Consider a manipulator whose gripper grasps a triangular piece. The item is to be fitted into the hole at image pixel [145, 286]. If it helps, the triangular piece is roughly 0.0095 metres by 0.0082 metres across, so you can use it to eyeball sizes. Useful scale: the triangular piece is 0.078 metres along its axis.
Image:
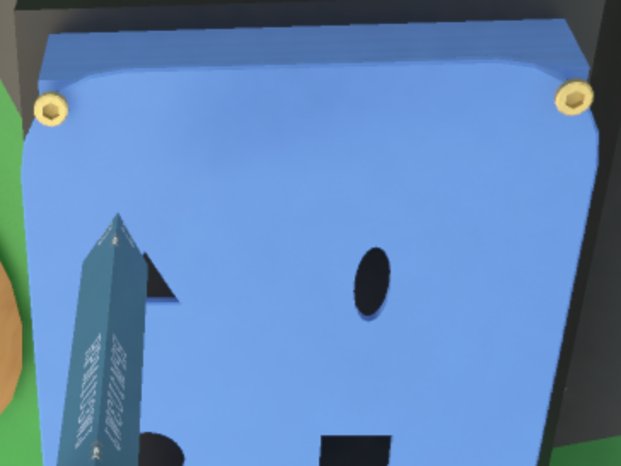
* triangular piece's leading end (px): x=116, y=246
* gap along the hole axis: 19.2 mm
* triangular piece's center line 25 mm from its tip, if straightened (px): x=105, y=341
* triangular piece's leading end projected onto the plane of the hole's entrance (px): x=122, y=185
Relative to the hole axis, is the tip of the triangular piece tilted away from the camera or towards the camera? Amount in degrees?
2° away
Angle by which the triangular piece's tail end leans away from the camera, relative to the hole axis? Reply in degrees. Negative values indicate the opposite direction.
-2
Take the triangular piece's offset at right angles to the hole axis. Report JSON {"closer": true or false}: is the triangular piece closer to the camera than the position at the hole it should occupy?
{"closer": true}
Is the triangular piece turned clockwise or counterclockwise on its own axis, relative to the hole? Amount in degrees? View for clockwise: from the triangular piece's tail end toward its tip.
4° clockwise
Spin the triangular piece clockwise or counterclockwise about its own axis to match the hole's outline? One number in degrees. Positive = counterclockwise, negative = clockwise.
4
